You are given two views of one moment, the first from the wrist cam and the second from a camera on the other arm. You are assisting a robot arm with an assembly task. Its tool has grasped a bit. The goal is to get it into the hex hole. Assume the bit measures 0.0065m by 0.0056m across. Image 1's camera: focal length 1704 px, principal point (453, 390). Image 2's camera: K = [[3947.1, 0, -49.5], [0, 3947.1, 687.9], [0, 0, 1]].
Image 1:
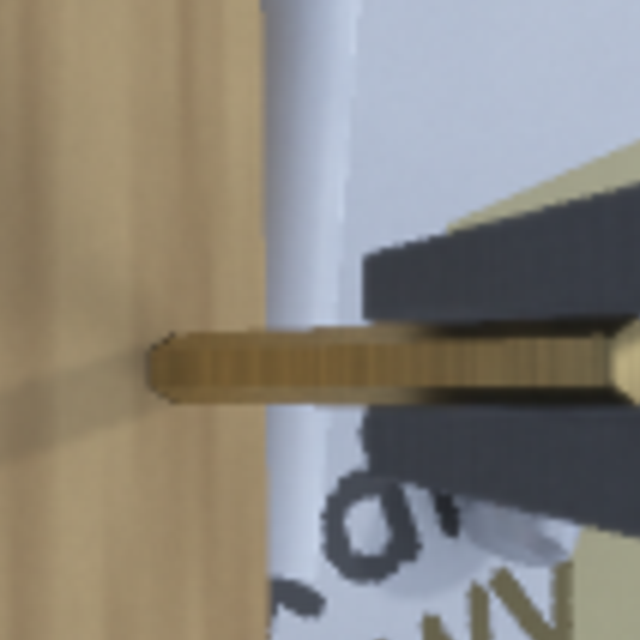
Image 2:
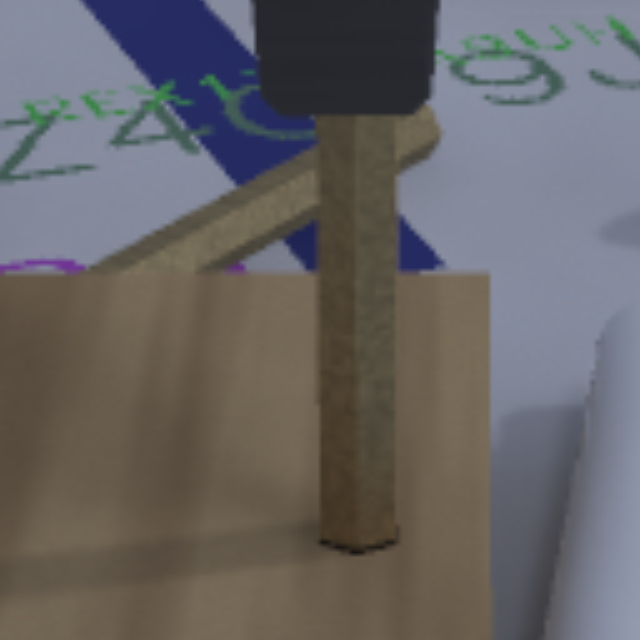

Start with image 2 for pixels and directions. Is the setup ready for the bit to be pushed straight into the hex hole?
Yes. It's lined up and straight, so slide it straight in.
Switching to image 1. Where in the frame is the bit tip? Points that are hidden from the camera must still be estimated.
(176, 369)
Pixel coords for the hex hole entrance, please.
(175, 368)
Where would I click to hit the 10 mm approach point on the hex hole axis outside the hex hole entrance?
(232, 368)
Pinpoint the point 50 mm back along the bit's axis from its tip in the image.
(536, 362)
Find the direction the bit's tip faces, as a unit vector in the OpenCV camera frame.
[-0.63, 0.00, 0.77]
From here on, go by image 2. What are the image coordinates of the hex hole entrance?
(357, 534)
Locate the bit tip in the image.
(358, 533)
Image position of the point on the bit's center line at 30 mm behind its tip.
(356, 163)
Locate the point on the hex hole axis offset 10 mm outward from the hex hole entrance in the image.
(357, 416)
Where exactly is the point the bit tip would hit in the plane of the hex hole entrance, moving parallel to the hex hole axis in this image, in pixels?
(358, 534)
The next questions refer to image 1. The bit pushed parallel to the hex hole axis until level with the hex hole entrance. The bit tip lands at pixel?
(175, 369)
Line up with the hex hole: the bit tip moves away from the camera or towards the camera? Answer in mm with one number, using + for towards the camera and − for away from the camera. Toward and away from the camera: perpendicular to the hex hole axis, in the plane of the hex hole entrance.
0.0
